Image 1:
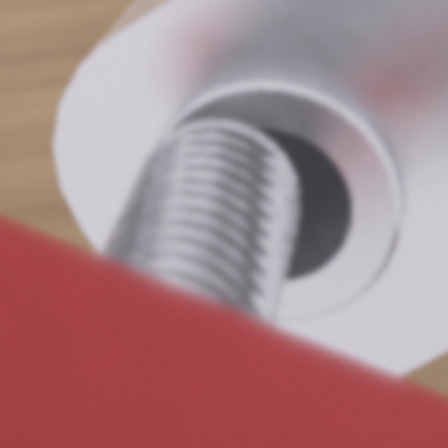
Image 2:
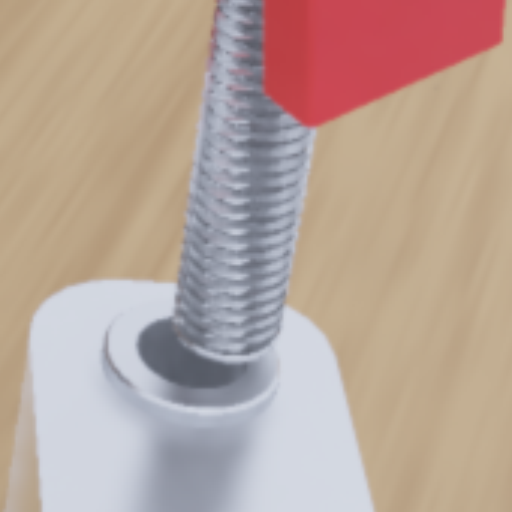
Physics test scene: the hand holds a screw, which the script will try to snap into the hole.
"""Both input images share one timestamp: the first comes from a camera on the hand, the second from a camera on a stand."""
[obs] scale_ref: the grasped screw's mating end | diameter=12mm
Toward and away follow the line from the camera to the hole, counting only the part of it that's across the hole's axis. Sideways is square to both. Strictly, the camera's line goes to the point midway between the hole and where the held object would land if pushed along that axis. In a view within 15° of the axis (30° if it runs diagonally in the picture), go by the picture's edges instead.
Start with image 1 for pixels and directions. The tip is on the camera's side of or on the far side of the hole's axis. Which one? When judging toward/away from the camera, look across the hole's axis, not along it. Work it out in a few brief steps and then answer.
Image 1: tip at (220, 191), hole at (270, 206)
Image 2: tip at (225, 329), hole at (192, 351)
Let g be the gap along the axis, d the offset away from image 1's camera, and s the offset to the right in image 1
s ≈ -3.8 mm
In image 1 it looks 0.3 mm out along the axis: 0.47 g + 0.88 d + 0.03 s = 0.3
In image 2 it looks 3.1 mm out along the axis: 0.78 g + 0.42 d - 0.46 s = 3.1
Solving: g = 2.1 mm, d = -0.6 mm
Answer: camera's side

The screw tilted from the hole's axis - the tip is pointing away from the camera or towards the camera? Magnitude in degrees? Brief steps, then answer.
If it were straight, the screw would be seen about 28° from end-on
It's seen about 28° from end-on
Its back end leans 28 - 28 = 0°
Answer: 0 deg

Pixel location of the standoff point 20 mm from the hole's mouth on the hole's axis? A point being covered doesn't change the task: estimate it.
(215, 355)

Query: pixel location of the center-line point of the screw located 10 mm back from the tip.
(196, 261)

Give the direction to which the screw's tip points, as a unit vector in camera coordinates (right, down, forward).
[0.13, -0.27, 0.96]

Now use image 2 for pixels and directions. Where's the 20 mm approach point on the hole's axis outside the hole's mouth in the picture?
(220, 203)

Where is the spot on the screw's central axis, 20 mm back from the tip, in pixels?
(248, 182)

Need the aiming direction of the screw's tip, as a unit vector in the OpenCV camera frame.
[-0.02, 0.84, 0.54]

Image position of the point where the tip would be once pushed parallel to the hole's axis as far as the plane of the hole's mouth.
(222, 344)

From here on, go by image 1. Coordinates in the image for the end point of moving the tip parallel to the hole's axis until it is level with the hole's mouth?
(226, 179)

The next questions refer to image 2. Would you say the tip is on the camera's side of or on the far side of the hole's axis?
far side
